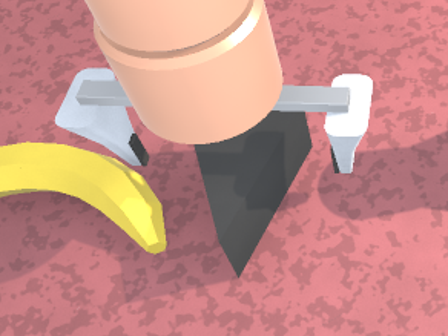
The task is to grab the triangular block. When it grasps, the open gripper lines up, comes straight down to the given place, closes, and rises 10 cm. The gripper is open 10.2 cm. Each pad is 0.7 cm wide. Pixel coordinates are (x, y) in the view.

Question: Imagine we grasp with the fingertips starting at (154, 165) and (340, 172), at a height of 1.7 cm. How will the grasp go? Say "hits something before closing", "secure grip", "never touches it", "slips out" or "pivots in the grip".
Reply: secure grip
